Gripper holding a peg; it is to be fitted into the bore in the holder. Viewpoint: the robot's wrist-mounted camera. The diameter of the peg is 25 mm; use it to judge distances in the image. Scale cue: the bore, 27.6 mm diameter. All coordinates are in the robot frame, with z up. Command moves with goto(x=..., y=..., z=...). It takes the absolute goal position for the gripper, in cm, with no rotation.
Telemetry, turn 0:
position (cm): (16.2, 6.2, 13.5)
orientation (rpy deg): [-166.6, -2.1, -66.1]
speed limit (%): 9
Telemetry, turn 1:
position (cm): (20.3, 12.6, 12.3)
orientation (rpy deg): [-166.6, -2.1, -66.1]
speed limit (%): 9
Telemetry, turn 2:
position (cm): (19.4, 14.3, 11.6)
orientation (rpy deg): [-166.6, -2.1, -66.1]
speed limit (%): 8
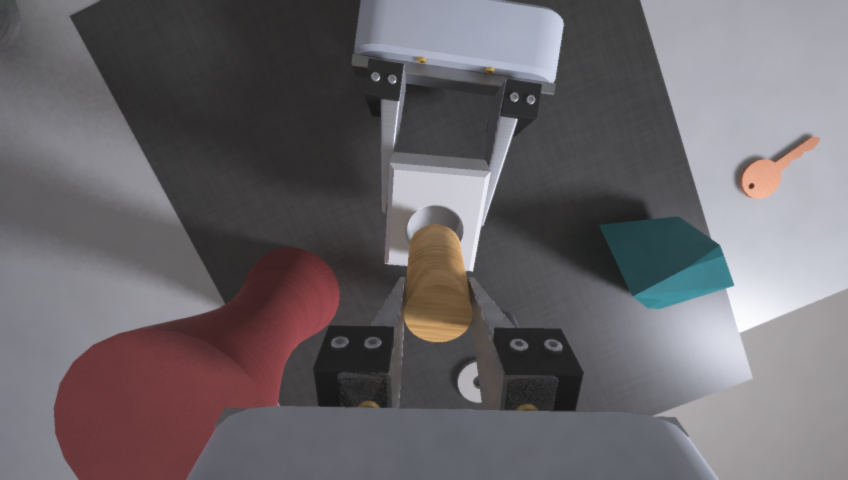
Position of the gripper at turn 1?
(20.3, 12.6, 12.3)
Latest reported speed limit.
8%
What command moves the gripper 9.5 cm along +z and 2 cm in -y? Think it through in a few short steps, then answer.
Now at (19.4, 14.3, 11.6)
Move by (0.0, -2.0, 9.5)
x: 19.4 + 0.0 = 19.4
y: 14.3 - 2.0 = 12.3
z: 11.6 + 9.5 = 21.1
So: goto(x=19.4, y=12.3, z=21.1)
